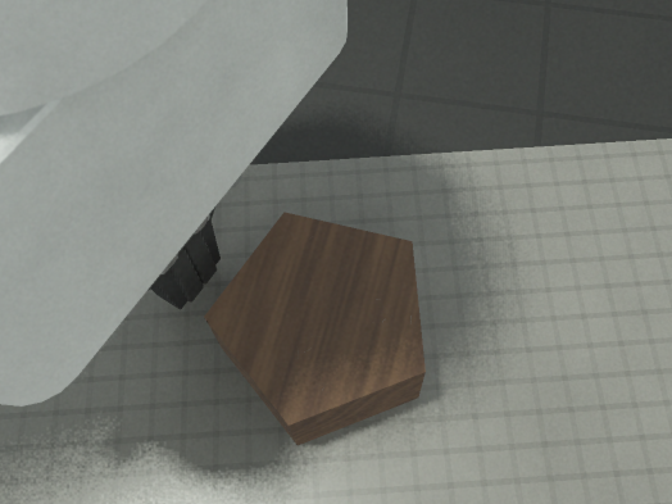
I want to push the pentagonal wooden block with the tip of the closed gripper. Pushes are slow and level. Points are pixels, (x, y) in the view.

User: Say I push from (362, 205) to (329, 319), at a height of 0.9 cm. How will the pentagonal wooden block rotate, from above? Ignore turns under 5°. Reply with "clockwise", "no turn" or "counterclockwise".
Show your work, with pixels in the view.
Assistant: In the view, it goes mostly down.
The center of mass is at (325, 326). Projected to the push's height, it's at (325, 331).
The push's line passes through the center of mass.
Pushing down, through the center of mass, slides it with almost no turn.
Answer: no turn
